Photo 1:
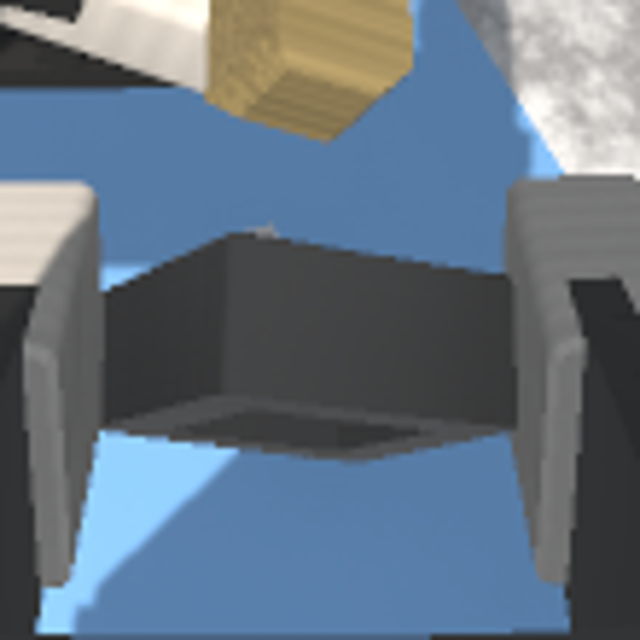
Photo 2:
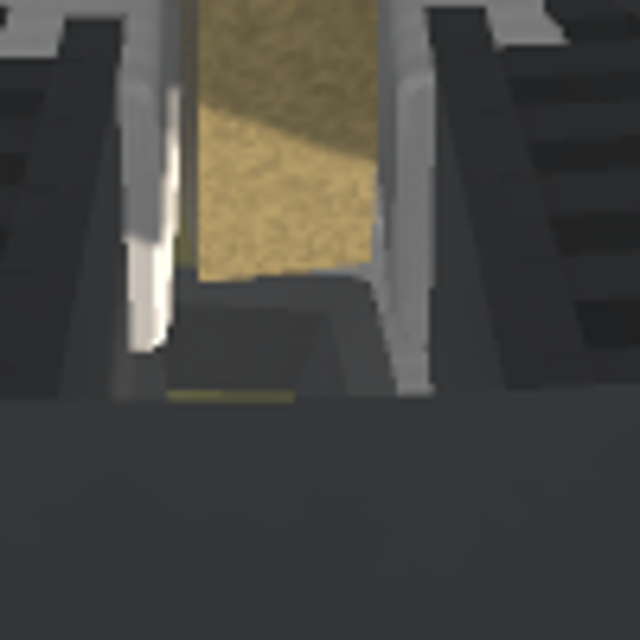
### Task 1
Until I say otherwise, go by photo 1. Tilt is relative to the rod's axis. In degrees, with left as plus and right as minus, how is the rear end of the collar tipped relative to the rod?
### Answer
+2°
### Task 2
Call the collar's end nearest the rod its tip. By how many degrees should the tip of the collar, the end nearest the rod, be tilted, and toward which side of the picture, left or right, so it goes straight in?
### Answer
2° to the left
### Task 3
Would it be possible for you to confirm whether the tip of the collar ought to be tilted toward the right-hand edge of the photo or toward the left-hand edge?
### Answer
It ought to be tilted toward the left-hand edge.
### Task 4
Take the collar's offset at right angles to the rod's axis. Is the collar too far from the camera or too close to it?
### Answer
Too far from the camera, by 0.7 mm.
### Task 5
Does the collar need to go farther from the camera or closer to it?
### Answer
Closer to the camera, by 0.7 mm.
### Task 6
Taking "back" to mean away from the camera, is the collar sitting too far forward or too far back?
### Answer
too far back
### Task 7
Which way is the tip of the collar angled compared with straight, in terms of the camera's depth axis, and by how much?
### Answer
Toward the camera, 14°
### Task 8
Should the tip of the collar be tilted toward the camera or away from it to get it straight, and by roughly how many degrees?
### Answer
Away from the camera, 14°
